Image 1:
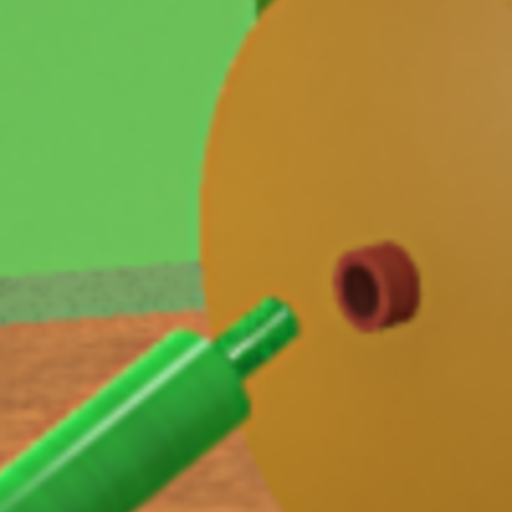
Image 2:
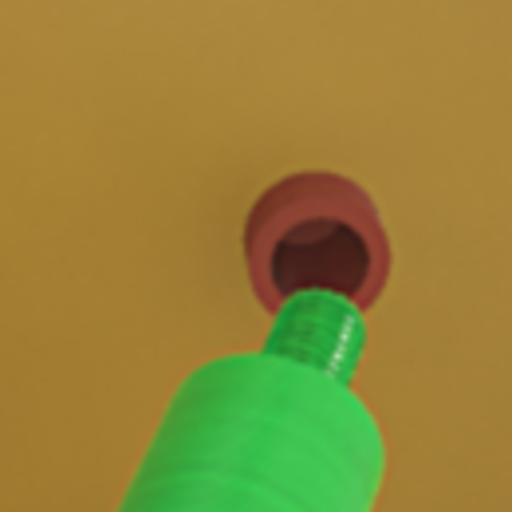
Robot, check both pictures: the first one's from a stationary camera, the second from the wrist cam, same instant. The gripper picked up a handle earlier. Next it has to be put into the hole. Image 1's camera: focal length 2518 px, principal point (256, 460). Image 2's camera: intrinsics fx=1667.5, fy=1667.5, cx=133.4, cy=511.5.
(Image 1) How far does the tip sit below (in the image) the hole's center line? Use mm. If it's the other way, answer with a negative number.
0.8
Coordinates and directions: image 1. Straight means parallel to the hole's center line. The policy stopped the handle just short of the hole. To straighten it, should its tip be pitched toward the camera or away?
Its tip should be pitched away from the camera.
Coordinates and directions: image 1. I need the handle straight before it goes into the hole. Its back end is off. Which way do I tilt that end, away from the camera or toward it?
Toward the camera.
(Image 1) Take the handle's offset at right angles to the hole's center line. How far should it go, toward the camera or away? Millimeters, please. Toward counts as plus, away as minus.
+1.7 mm
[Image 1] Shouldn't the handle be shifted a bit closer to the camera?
Yes
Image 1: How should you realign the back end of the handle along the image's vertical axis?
Tilt it up
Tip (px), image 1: (283, 316)
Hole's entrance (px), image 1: (360, 291)
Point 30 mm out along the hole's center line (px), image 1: (239, 323)
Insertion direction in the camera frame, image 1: [0.79, -0.24, 0.57]
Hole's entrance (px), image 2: (319, 264)
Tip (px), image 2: (322, 327)
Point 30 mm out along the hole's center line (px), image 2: (351, 380)
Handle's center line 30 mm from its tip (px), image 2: (247, 507)
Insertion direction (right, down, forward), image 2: [-0.01, -0.52, 0.86]
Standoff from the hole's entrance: 18.5 mm
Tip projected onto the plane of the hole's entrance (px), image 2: (304, 259)
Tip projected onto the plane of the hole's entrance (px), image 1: (356, 297)
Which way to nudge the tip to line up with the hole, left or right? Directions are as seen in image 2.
Right
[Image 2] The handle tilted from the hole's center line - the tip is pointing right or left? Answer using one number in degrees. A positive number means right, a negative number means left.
21.3
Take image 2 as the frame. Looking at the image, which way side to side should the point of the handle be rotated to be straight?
Left
